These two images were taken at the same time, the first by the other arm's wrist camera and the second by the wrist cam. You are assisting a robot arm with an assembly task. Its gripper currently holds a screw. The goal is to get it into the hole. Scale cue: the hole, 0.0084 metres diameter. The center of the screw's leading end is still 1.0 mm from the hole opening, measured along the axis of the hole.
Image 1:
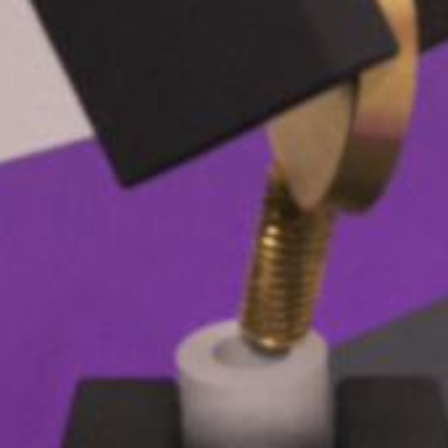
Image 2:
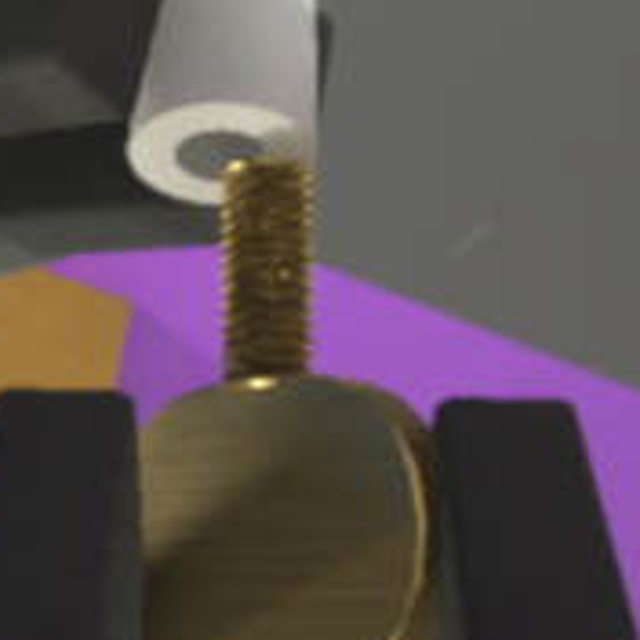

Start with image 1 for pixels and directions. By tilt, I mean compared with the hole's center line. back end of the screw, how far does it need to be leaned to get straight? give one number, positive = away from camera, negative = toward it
+7.1°
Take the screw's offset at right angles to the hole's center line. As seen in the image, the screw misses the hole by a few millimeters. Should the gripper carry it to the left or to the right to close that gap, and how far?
To the left, 2.3 mm
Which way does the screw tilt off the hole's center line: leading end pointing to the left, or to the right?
Left
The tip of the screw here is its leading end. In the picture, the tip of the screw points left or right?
left
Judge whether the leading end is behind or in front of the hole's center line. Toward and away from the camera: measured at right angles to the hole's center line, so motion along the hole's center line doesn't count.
Behind
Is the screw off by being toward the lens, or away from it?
Away from the lens, 2.9 mm.
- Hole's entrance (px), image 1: (251, 350)
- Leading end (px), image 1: (272, 328)
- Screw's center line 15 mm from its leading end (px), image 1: (299, 204)
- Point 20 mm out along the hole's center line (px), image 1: (243, 167)
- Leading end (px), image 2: (267, 170)
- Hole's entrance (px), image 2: (223, 157)
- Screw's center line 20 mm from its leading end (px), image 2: (267, 410)
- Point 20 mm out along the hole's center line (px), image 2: (215, 379)
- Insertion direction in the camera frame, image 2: [0.00, -0.83, 0.56]
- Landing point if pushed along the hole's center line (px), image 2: (267, 160)
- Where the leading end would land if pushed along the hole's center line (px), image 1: (273, 337)
